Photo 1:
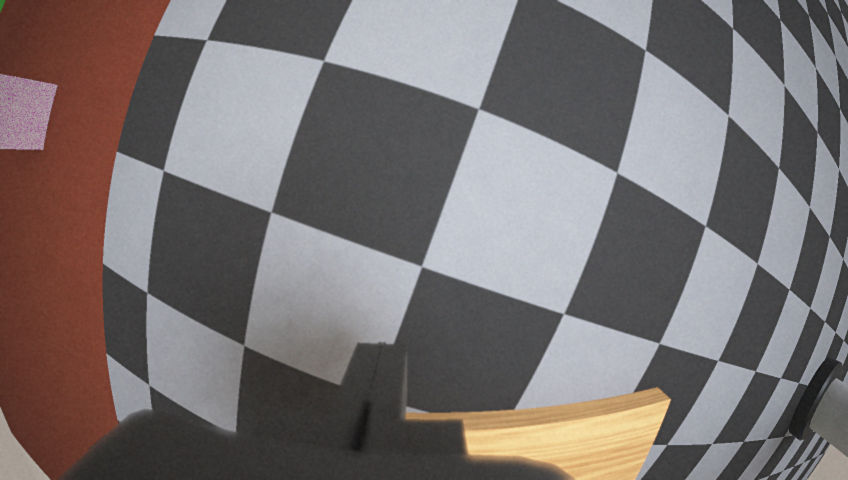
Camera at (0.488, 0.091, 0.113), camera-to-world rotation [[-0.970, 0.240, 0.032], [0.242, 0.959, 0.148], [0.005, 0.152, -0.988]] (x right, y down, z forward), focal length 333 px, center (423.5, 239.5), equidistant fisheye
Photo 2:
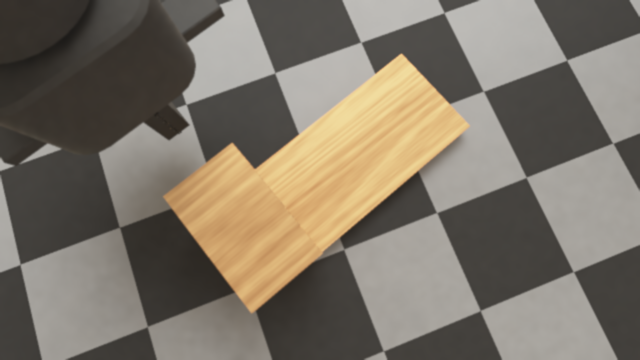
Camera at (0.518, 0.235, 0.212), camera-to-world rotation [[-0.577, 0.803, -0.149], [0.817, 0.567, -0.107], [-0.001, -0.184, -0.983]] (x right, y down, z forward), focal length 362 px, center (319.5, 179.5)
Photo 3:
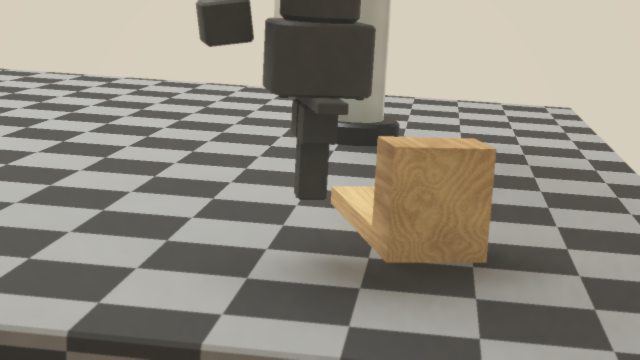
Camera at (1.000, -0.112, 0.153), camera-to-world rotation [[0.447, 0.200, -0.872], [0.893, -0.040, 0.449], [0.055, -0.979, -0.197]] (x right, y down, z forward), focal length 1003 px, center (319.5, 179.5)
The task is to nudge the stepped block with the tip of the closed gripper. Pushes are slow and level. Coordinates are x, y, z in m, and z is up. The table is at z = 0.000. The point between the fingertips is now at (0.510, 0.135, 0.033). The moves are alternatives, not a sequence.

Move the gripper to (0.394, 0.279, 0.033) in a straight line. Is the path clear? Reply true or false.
true

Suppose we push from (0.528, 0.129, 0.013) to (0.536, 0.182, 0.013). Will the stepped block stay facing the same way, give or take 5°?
No.

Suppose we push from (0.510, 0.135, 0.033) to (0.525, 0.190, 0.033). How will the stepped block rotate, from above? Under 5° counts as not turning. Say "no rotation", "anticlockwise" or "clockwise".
anticlockwise

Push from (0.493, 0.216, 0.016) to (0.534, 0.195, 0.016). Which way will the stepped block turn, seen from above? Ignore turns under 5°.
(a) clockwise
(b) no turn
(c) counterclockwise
b

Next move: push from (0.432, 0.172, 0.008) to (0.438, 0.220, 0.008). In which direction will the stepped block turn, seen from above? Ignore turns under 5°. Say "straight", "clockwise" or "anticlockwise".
clockwise

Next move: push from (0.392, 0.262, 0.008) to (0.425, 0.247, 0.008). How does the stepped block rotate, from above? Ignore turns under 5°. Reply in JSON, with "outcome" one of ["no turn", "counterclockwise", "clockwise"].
{"outcome": "no turn"}

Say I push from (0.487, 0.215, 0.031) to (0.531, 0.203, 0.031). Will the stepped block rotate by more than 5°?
No

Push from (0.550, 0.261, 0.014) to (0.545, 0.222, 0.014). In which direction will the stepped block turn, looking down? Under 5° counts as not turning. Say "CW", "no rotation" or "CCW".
CW

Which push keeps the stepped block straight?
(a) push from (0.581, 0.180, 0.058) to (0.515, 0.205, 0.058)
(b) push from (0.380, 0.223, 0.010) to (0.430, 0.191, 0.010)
(a)
